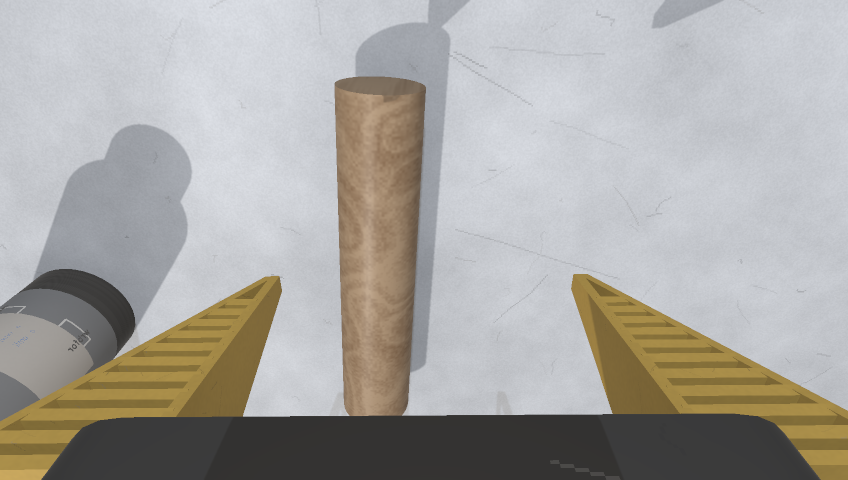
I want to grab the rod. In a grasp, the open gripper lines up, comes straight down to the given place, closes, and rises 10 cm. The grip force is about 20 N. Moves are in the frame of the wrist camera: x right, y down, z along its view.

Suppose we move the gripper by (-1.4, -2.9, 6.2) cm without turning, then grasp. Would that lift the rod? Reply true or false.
true
